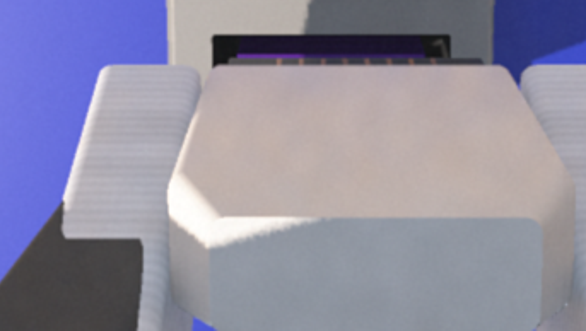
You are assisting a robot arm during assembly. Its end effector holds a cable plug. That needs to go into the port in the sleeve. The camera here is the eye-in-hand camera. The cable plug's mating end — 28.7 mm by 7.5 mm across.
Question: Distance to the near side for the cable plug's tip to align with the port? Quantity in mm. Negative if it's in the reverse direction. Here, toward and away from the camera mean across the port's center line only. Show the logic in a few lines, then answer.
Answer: Leading end at [355, 89], port at [331, 65]
Gap along the axis ≈ 10.0 mm
Pushed straight in, it lands at [353, 62]
Its miss has a component of 1.7 px to the near side
Scale that way ≈ 7.83 px/mm
Offset = 1.7 / 7.83 = 0.2 mm
Final answer: -0.2
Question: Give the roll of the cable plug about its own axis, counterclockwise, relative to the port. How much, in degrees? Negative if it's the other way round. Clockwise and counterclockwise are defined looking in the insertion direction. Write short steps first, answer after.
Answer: Across its leading end, its midline runs from [229, 89] to [481, 89]
Matched to the port, that would run from [229, 89] to [481, 89]
So it's rolled about 0°
Final answer: 0
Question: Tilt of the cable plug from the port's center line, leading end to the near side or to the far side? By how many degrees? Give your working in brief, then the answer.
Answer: If it were straight, the cable plug would be seen about 19° from end-on
It's seen about 17° from end-on
Its back end leans 19 - 17 = 2° to the near side, so its leading end points to the far side
Final answer: 2° to the far side
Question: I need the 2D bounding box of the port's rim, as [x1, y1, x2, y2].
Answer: [211, 33, 451, 96]
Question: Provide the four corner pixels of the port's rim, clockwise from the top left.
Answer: [211, 33], [451, 33], [450, 96], [212, 96]
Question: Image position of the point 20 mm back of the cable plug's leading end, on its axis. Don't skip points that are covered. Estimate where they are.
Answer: [361, 148]
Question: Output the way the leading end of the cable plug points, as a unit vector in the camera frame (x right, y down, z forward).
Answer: [0.00, -0.14, 0.99]
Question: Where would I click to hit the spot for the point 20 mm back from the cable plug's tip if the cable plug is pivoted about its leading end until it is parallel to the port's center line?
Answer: [361, 158]
